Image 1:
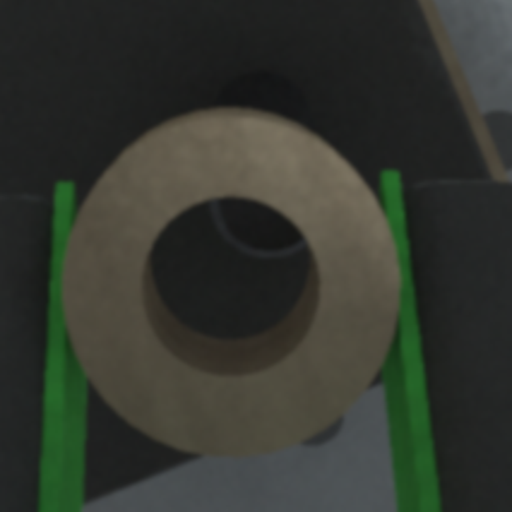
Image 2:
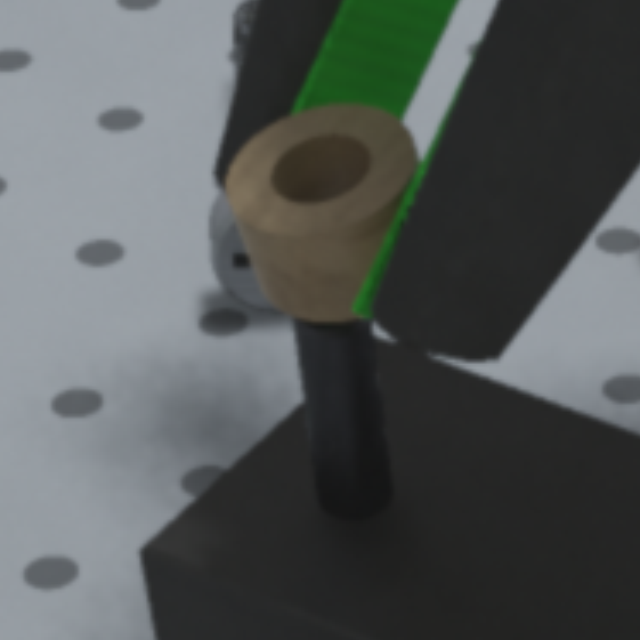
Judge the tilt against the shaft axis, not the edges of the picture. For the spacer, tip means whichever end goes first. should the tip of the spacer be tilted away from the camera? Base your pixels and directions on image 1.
no

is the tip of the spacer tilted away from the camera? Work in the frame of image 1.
yes

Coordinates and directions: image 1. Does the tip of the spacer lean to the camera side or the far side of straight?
It leans to the far side, by 10.1°.

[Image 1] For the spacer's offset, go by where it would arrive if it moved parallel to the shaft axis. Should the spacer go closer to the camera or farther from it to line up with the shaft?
Closer

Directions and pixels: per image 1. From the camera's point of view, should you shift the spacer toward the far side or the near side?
The near side

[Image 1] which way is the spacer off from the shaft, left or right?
left

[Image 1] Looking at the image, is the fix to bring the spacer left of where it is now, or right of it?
The fix is to bring it right.

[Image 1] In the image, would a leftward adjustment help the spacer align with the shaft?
No
